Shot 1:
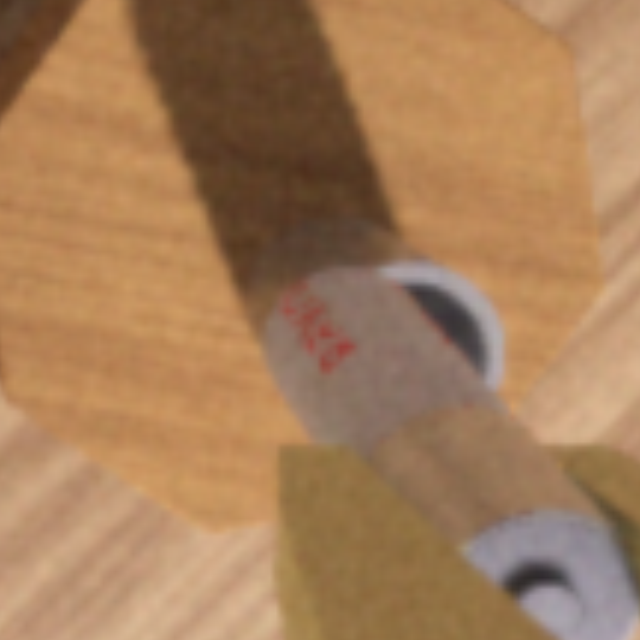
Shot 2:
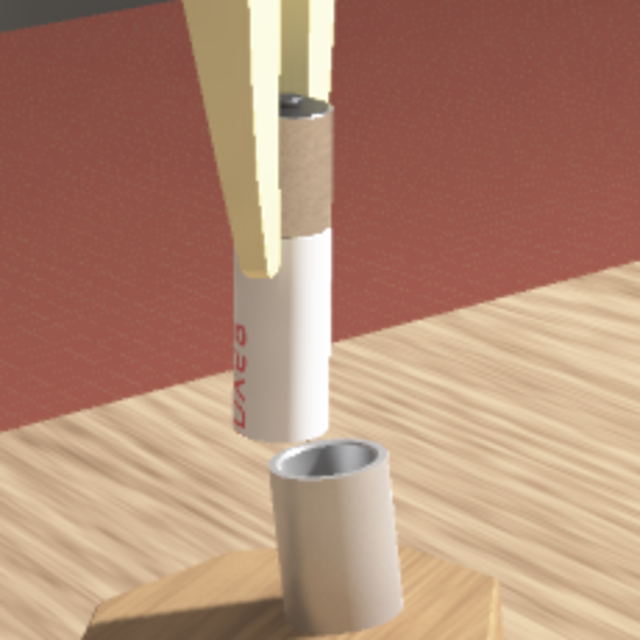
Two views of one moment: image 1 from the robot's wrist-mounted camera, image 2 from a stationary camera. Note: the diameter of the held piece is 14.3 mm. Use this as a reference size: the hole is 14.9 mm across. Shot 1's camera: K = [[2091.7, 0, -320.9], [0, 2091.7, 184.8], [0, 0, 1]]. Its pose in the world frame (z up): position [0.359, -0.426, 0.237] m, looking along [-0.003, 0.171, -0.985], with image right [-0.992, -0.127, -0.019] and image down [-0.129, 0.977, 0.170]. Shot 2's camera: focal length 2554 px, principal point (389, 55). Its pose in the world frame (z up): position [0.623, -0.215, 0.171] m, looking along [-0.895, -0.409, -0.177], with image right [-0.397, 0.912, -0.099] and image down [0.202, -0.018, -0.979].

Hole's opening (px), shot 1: (407, 358)
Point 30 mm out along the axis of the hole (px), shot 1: (527, 450)
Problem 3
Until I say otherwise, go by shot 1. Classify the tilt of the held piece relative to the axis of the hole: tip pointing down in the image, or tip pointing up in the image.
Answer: Up
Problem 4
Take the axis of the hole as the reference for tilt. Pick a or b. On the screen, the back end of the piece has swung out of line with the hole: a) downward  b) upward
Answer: a
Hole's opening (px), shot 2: (327, 458)
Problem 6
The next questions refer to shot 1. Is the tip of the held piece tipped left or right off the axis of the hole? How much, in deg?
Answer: Right, 0.5°
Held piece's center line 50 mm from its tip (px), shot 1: (540, 606)
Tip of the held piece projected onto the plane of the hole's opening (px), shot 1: (315, 318)
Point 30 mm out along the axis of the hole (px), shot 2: (307, 270)
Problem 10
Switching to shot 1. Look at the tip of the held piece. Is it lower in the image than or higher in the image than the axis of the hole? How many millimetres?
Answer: Higher, 3.8 mm
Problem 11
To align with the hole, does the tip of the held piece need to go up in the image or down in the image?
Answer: Down
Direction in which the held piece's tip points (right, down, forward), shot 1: [0.03, -0.30, 0.95]
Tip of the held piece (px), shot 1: (340, 339)
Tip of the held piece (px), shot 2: (280, 427)
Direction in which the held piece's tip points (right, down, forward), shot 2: [-0.02, 0.97, 0.22]
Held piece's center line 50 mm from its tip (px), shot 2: (284, 104)
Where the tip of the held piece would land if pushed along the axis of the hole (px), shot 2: (285, 478)
